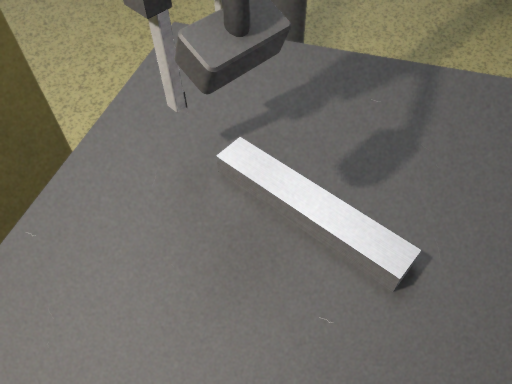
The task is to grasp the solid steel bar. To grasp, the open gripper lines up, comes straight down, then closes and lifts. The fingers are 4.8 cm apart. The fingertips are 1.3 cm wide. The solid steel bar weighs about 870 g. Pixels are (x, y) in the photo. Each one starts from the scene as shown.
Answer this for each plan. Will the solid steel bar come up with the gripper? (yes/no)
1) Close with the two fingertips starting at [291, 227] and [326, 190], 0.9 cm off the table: yes
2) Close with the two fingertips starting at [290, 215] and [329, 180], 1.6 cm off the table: yes
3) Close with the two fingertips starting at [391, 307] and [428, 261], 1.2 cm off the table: no
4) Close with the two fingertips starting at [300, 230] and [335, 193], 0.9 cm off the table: yes
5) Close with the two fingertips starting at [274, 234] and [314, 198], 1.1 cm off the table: no
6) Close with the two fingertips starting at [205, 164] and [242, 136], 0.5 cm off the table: no
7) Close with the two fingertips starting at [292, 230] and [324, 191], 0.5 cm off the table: yes
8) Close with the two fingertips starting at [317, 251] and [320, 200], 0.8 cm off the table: no
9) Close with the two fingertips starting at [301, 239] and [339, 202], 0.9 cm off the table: yes
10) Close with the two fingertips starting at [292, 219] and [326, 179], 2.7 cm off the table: no
